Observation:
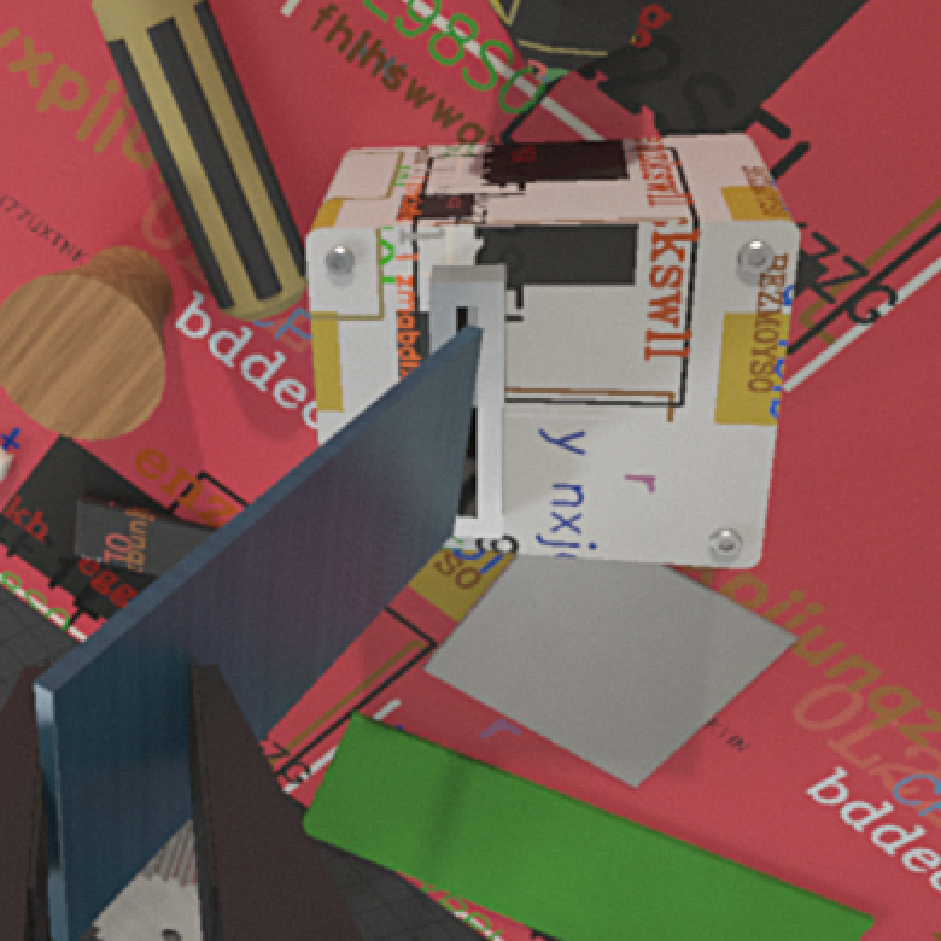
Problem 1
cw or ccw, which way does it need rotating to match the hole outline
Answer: ccw
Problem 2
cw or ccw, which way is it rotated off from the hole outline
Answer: cw
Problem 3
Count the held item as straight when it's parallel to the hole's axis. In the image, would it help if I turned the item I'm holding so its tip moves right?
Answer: No
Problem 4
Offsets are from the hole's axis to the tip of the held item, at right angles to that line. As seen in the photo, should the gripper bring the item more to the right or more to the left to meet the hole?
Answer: It should bring it more to the right.
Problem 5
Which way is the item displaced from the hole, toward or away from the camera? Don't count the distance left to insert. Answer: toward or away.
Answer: away
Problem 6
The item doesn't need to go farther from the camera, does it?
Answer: No, it doesn't.
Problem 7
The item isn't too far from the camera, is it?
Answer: Yes, it is.
